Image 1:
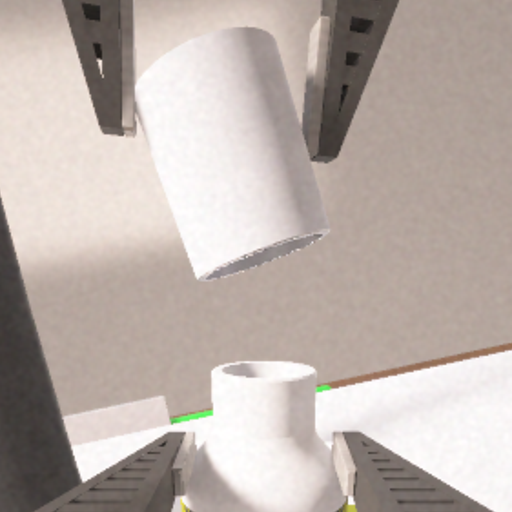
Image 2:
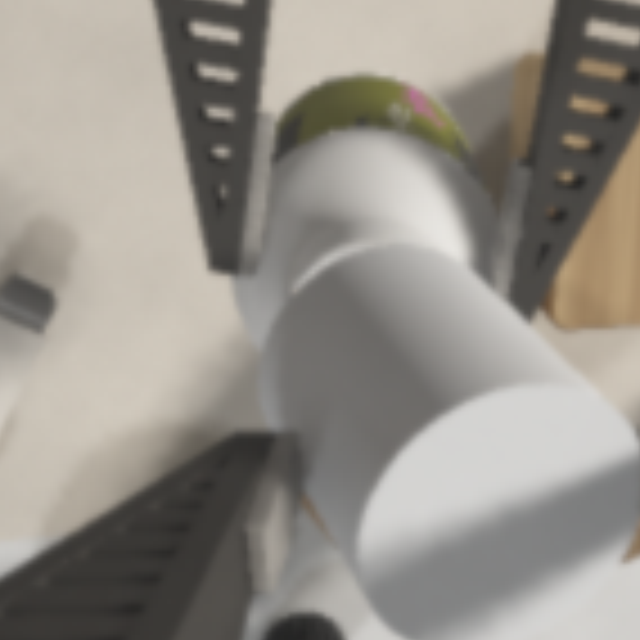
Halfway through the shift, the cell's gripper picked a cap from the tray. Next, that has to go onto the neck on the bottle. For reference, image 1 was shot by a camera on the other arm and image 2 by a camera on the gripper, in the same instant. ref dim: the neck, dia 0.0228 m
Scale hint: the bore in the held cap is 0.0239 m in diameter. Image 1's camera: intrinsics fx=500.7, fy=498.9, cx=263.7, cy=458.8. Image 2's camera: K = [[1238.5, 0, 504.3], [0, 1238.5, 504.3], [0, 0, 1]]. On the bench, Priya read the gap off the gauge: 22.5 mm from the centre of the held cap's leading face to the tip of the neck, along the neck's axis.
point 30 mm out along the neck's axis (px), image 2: [378, 428]
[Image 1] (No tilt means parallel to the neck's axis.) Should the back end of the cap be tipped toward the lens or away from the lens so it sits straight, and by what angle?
Toward the lens, 4°
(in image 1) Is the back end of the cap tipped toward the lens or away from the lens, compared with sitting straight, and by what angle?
Away from the lens, 4°
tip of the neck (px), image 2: [374, 333]
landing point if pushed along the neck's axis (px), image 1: [263, 372]
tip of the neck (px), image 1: [264, 369]
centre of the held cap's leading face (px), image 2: [384, 366]
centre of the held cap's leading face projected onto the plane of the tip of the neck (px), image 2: [380, 302]
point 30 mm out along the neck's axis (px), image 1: [264, 217]
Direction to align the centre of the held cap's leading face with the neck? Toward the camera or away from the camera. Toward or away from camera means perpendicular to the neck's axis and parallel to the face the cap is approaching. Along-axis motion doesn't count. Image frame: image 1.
away
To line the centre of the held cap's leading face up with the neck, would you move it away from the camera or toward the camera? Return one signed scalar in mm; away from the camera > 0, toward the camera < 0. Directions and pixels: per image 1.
3.9
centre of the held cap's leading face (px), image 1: [263, 257]
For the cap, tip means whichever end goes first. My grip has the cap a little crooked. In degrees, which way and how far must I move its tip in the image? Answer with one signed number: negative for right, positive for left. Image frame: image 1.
19°
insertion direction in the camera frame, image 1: [0.00, 0.94, 0.35]
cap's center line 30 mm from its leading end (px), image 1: [207, 87]
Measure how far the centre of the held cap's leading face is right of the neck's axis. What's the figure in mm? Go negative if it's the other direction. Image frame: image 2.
0.9
